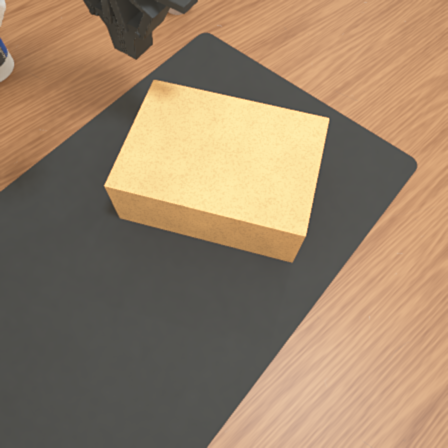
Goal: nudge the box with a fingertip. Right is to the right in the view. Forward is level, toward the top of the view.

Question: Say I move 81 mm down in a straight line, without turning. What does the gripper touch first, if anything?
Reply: The box
